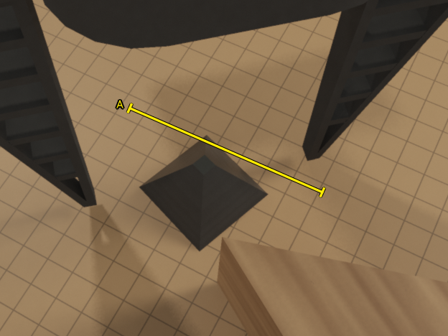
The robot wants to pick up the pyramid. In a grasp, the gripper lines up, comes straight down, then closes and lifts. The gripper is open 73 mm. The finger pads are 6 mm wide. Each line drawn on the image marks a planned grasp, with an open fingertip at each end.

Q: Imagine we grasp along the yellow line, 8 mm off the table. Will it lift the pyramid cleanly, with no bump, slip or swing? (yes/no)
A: no
